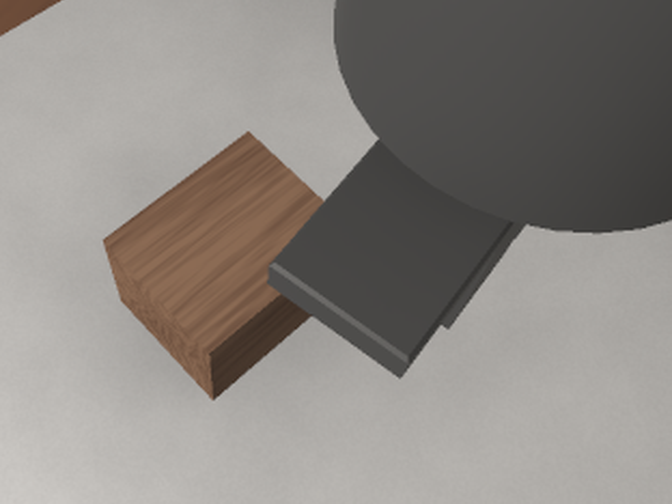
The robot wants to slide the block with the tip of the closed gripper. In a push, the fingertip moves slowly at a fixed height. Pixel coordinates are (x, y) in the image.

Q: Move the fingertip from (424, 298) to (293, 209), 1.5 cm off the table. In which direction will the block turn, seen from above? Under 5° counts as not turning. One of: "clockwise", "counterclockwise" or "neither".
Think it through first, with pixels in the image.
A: In the image, it goes mostly left.
The center of mass is at (230, 268).
The push's line passes above the center of mass.
Pushing left, above the center of mass, turns it counterclockwise.
Answer: counterclockwise
